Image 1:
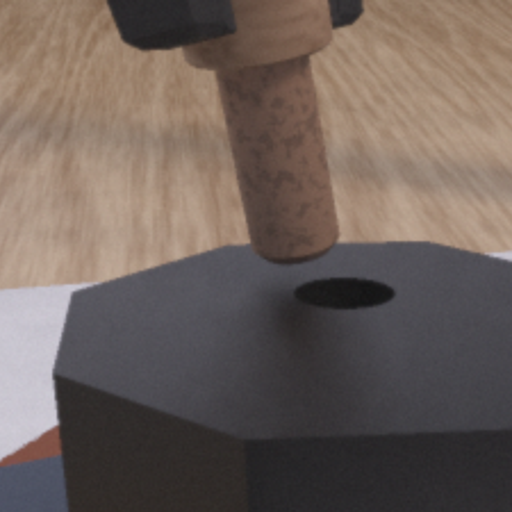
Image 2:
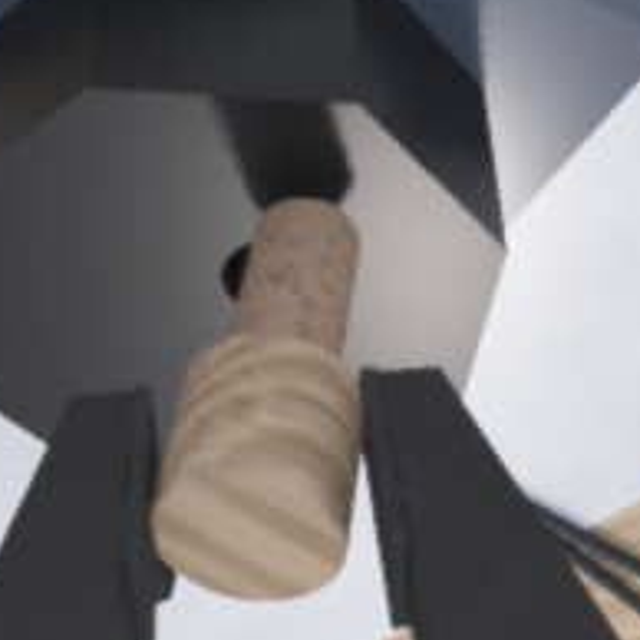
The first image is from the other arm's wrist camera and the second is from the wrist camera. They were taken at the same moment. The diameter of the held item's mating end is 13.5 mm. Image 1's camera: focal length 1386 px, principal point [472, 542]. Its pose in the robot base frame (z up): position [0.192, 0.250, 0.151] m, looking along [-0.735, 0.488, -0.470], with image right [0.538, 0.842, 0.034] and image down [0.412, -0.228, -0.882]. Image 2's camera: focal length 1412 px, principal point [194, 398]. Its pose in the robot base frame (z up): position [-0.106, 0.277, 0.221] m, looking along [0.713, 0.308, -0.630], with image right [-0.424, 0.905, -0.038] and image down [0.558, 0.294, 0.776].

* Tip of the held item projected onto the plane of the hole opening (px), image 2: [309, 215]
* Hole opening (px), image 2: [275, 277]
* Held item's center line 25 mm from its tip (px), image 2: [281, 369]
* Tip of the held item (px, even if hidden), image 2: [309, 232]

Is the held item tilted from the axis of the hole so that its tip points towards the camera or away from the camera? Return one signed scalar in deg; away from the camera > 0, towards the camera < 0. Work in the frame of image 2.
5
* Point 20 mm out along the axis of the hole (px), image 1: [343, 154]

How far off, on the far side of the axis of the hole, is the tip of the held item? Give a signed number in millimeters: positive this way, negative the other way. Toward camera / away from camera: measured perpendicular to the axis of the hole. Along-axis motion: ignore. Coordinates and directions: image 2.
-11.4

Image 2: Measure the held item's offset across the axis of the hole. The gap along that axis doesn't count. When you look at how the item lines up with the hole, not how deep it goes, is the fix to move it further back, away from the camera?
Yes
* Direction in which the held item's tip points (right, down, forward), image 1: [0.11, 0.83, 0.54]
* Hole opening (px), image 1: [344, 292]
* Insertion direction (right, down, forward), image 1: [-0.03, 0.88, 0.47]

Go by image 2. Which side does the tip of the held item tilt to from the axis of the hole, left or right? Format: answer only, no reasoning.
Right

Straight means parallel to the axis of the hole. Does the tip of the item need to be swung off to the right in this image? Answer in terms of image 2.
No.
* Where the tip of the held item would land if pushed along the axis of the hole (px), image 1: [298, 272]
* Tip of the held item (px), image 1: [297, 252]
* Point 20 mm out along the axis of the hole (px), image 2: [275, 391]

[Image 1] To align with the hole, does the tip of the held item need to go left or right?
Right

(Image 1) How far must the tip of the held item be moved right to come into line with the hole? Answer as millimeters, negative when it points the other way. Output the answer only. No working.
6.8
